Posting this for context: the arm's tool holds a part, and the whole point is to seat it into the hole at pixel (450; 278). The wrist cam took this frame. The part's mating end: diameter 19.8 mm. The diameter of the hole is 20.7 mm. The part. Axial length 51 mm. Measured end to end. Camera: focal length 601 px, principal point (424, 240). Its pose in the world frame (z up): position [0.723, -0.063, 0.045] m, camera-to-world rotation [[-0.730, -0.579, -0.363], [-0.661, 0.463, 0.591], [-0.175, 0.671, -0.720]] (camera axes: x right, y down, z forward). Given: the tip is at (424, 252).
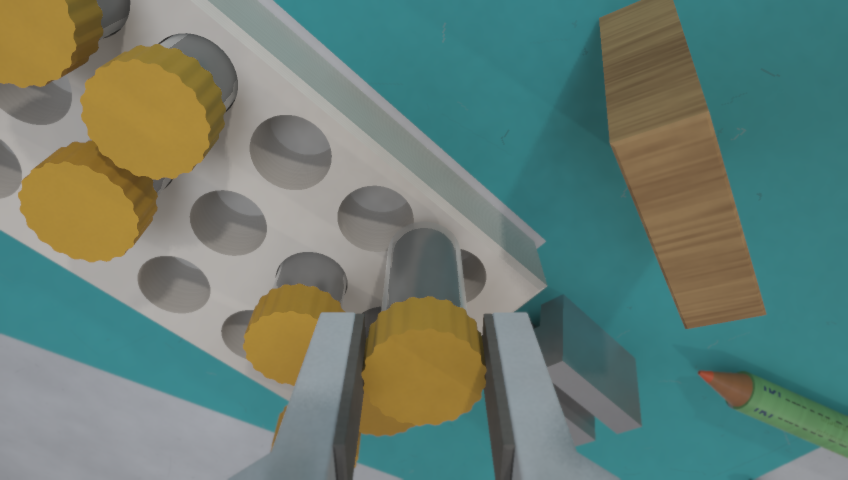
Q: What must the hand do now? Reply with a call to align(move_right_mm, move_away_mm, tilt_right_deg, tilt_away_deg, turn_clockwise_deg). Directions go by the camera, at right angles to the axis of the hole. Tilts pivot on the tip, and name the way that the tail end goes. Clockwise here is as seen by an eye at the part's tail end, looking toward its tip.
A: align(7.1, 11.3, 0, 4, 0)
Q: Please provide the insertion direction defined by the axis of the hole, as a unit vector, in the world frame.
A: [0.00, 0.26, -0.97]
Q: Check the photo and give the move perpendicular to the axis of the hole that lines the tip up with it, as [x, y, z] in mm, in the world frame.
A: [-13.0, 2.8, 0.7]
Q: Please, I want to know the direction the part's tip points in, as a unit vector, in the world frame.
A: [-0.05, 0.31, -0.95]
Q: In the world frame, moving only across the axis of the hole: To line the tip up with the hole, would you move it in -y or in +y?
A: +y
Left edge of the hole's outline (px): (414, 279)
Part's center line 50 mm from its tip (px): (424, 375)
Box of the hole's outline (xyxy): [414, 248, 486, 306]
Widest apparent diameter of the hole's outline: 72 px
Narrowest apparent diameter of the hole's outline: 58 px
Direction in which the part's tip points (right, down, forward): [0.00, -0.47, 0.88]
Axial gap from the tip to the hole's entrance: 3.4 mm
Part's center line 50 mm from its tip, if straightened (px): (424, 388)
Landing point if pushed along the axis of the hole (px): (424, 245)
